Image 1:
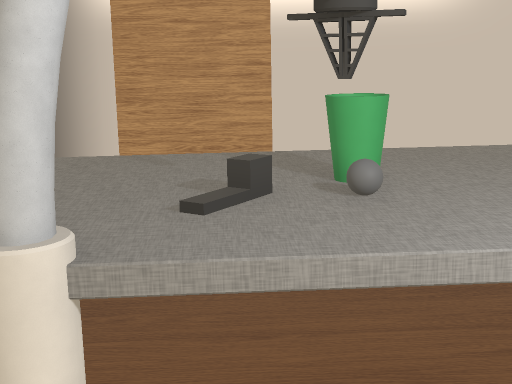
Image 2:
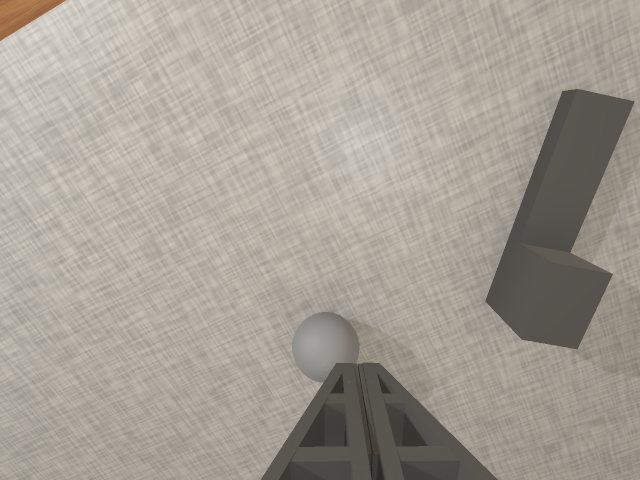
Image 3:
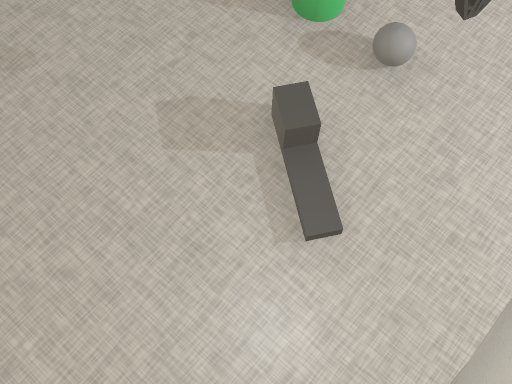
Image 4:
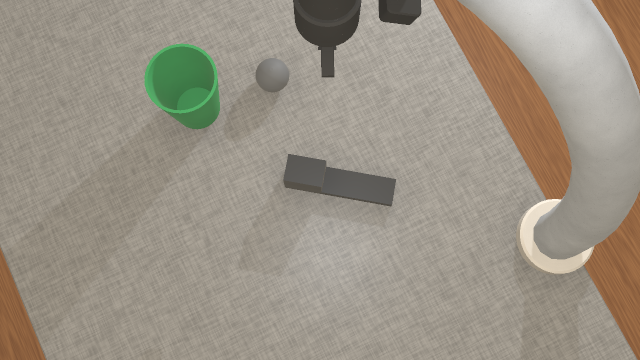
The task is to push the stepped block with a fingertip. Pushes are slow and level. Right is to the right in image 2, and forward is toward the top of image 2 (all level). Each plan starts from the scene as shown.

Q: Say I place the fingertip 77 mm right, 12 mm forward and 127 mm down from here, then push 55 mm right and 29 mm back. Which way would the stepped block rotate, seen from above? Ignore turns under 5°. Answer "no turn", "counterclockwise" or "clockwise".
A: counterclockwise

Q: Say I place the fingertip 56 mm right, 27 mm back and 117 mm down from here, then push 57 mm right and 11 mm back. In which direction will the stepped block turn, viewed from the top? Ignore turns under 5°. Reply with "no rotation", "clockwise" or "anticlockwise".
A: anticlockwise

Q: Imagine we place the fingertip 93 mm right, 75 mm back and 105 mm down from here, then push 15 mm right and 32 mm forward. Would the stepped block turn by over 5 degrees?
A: No

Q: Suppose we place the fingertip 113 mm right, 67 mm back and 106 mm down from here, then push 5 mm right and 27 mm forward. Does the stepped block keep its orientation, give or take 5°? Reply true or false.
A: true
